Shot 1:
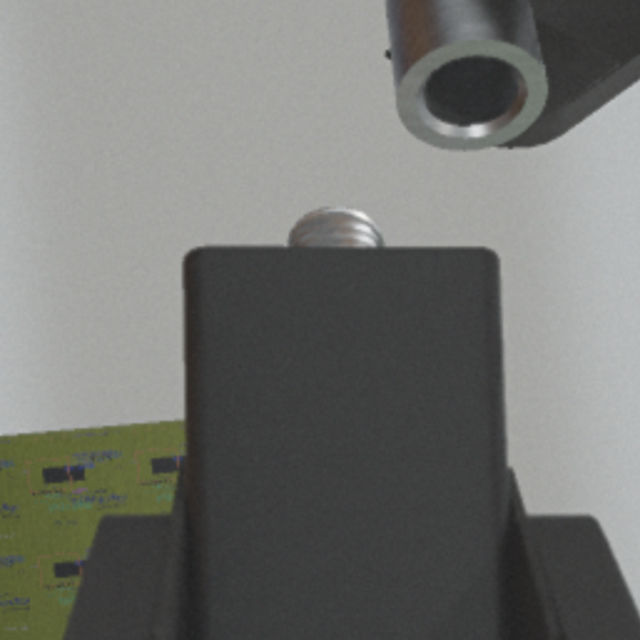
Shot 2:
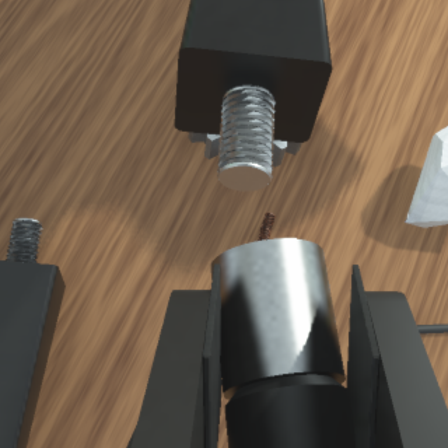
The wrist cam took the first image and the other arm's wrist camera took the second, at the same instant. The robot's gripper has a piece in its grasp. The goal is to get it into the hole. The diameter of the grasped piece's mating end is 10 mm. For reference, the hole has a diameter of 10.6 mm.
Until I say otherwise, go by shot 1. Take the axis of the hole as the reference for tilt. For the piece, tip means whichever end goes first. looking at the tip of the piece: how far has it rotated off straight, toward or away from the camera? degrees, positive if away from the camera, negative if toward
+10°
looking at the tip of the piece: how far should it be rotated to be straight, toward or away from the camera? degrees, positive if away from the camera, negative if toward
-10°
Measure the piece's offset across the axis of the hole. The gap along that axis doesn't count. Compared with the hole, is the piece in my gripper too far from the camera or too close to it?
It's too close to the camera.
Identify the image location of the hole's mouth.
[471, 97]
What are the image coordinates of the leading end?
[335, 242]
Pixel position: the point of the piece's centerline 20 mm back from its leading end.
[339, 384]
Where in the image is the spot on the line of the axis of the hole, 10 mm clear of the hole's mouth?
[482, 162]
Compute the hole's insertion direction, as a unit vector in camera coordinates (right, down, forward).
[-0.04, -0.76, 0.65]
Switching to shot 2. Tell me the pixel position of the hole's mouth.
[267, 261]
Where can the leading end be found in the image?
[244, 179]
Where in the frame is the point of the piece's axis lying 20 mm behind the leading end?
[249, 86]
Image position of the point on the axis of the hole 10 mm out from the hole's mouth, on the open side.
[258, 199]
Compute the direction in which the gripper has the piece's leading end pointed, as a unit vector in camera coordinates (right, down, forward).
[-0.03, 0.84, -0.53]
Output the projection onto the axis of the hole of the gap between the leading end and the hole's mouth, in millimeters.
21.5
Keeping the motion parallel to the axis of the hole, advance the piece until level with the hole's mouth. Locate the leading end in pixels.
[259, 296]
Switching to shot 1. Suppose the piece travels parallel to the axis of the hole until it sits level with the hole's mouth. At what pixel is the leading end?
[325, 95]
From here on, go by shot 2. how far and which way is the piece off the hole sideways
1.9 mm left
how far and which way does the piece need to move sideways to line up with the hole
1.9 mm right
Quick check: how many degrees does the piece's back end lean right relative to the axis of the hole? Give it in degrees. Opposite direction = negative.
9
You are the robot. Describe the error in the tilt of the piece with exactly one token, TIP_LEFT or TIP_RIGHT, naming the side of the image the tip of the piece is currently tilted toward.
TIP_LEFT
